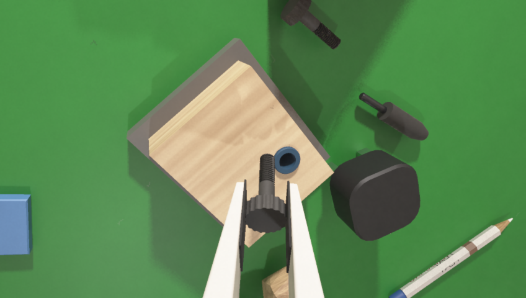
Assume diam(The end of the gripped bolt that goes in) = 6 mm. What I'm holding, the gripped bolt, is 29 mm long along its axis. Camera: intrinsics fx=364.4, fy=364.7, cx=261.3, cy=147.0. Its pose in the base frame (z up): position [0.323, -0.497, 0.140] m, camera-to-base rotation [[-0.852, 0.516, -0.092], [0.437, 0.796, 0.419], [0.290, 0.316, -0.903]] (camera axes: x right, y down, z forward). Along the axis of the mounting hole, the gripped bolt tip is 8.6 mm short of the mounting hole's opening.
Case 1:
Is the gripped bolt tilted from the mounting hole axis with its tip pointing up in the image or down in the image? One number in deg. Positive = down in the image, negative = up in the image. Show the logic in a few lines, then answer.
Tip at (267, 158)
20 mm back along its center line: (266, 198)
If it were straight, that would be at (285, 178)
The difference has a component of 21.2 px down in the image
At about 2.62 px/mm, that's 21.2 / 2.62 = 8.1 mm
Its tail end leans asin(8.1 / 20) = 24° that way, so its tip points up in the image
Answer: -24

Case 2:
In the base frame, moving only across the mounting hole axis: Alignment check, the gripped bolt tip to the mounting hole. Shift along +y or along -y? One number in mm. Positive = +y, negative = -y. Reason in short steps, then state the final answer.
Move right ≈ 11.8 mm, along [-0.89, 0.46, 0.00]
Move down in the image ≈ 5.7 mm, along [0.46, 0.89, 0.00]
y: 11.8 × 0.46 + 5.7 × 0.89 = 10.5 mm
Answer: 10.5

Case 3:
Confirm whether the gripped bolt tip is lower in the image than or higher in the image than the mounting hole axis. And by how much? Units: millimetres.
higher, 5.7 mm

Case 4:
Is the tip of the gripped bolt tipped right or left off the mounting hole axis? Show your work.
Tip at (267, 158)
20 mm back along its center line: (266, 198)
If it were straight, that would be at (285, 178)
The difference has a component of 16.1 px left
At about 2.75 px/mm, that's 16.1 / 2.75 = 5.9 mm
Its tail end leans asin(5.9 / 20) = 17° that way, so its tip points right
Answer: right

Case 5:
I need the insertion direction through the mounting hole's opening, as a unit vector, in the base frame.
[0.00, 0.00, -1.00]

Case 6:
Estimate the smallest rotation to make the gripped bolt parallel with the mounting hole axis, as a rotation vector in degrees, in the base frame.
[14, -27, 0]

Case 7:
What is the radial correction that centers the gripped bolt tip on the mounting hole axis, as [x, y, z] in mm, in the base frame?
[-7.9, 10.5, 0.0]

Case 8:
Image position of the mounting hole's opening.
(287, 161)

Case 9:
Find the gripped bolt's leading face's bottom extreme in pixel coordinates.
(267, 163)

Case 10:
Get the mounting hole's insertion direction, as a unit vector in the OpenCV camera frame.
[-0.29, -0.32, 0.90]

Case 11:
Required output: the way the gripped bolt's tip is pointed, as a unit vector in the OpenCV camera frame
[0.03, -0.69, 0.73]

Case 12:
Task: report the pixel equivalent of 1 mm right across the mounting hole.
2.2

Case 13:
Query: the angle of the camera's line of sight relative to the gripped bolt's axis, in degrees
45°

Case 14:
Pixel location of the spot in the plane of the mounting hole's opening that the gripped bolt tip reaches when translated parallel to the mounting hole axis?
(261, 151)
